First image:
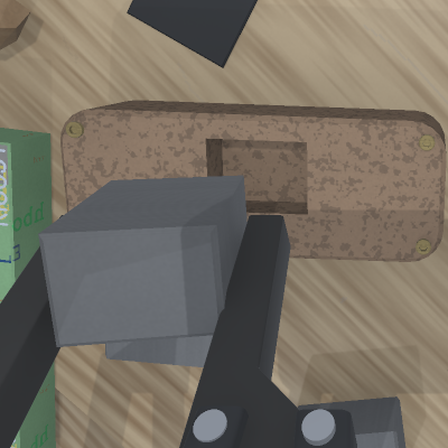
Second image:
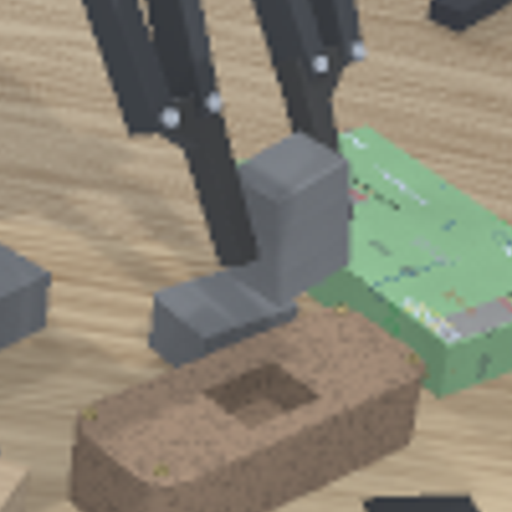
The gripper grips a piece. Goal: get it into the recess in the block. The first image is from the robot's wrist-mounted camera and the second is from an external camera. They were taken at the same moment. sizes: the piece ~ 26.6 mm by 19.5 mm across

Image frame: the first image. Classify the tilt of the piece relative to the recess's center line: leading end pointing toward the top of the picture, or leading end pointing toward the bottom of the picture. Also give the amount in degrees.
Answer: 1° up
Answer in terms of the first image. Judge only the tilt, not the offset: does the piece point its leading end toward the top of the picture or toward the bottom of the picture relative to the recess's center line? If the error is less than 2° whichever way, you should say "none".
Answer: none
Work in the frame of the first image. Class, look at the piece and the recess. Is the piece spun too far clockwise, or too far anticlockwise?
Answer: anticlockwise
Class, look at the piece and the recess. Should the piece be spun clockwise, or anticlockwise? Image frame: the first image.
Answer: clockwise
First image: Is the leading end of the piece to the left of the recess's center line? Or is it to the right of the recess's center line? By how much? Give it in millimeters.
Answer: 5.3 mm left
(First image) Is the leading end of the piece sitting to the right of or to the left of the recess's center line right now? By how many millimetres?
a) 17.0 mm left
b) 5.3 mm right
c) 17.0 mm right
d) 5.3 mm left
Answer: d
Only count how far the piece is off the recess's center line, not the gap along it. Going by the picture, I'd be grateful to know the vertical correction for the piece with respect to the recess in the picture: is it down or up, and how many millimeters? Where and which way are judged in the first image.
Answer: Up, 1.1 mm
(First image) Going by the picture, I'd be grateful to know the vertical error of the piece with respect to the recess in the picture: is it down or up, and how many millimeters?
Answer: Down, 1.1 mm
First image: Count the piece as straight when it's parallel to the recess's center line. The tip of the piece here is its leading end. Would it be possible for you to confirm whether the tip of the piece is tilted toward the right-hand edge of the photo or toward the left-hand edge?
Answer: It is tilted toward the left-hand edge.
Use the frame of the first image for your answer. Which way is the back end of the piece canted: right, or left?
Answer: It's canted right.
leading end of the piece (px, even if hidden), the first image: (184, 220)
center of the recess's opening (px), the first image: (257, 177)
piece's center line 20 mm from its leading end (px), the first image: (160, 252)
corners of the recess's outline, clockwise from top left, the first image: (205, 138), (307, 142), (307, 214), (208, 211)
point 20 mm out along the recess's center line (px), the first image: (234, 195)
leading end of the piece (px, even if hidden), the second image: (289, 272)
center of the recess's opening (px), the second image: (261, 394)
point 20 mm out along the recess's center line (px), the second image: (270, 334)
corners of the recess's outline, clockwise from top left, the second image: (199, 391), (272, 361), (322, 397), (249, 429)
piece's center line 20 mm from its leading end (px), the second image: (288, 213)
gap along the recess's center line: 37.7 mm
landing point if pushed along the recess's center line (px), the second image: (272, 386)
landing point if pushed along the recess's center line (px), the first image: (238, 181)
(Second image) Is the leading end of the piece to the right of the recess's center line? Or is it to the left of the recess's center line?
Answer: right
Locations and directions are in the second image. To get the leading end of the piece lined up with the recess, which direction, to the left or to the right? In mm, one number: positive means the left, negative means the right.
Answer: 2.6
